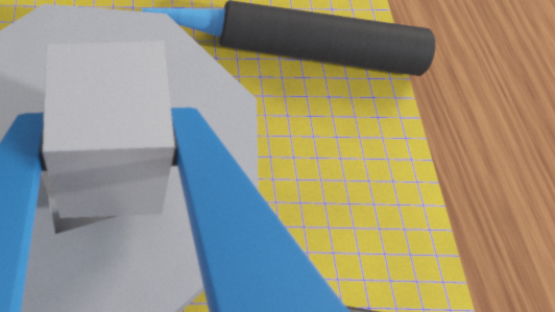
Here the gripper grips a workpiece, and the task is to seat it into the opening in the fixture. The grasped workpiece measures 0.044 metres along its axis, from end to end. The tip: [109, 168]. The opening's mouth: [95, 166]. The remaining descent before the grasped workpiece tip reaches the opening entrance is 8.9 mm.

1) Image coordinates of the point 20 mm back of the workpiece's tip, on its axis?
[108, 138]
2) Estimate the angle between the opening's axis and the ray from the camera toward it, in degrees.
21
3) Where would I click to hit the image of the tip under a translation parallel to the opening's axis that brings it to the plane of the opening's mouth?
[110, 179]
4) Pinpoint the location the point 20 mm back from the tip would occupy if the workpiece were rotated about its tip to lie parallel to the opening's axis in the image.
[107, 140]
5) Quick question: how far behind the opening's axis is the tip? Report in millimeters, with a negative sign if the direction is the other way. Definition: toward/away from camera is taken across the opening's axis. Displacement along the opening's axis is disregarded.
-4.5
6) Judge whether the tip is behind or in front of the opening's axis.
in front
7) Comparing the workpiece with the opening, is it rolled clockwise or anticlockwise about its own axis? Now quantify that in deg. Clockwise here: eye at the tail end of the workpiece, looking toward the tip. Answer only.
14 degrees clockwise
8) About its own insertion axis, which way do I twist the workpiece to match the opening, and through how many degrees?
Counterclockwise, through 14 degrees.
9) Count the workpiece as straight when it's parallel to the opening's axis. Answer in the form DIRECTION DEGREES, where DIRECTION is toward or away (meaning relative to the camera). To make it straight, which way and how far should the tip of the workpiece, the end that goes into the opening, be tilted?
away 2
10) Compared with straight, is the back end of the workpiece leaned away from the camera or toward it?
Away from the camera
